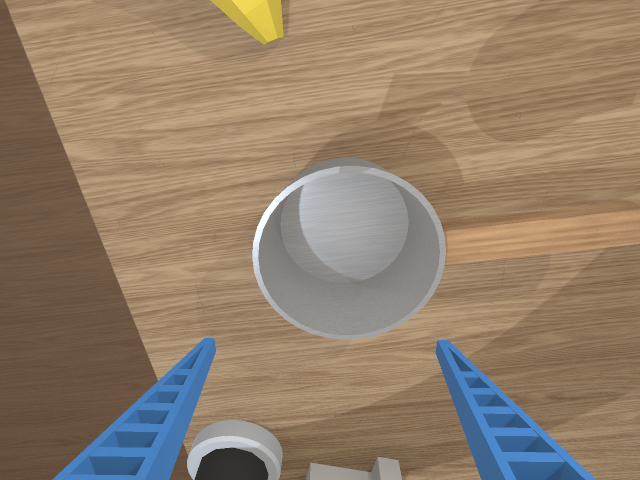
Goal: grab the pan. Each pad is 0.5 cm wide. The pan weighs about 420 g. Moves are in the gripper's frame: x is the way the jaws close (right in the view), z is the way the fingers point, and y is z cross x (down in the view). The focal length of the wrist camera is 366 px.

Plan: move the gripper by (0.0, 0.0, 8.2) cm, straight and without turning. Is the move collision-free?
Yes
